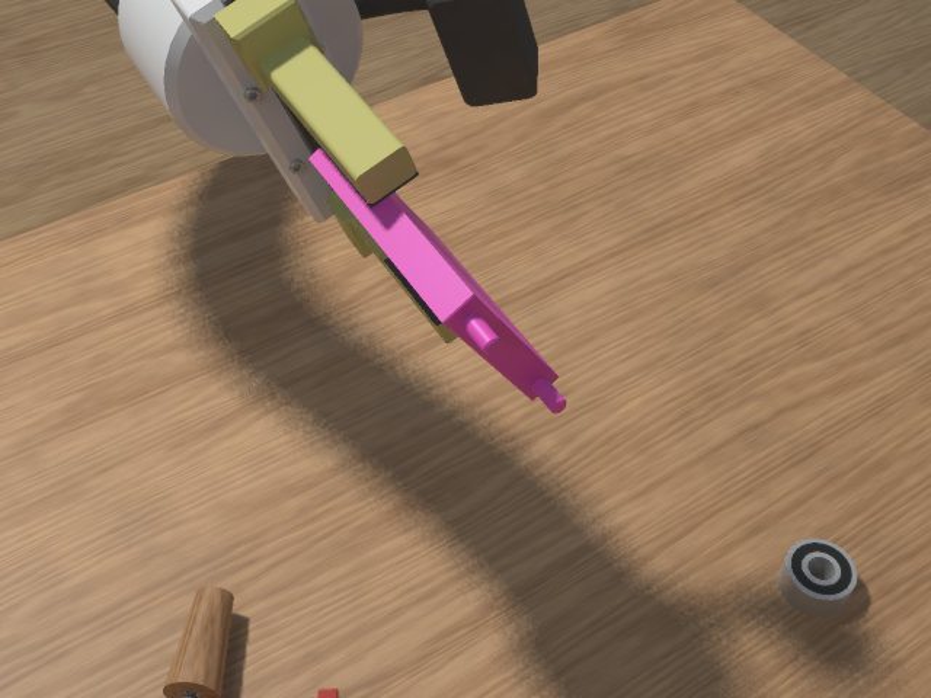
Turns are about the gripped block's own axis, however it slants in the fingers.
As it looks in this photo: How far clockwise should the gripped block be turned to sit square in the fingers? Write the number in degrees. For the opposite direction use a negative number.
11.8
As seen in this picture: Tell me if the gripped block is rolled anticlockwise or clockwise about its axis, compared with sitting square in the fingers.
Anticlockwise
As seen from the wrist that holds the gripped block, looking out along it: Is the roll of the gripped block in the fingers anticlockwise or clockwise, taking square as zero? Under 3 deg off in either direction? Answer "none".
Clockwise
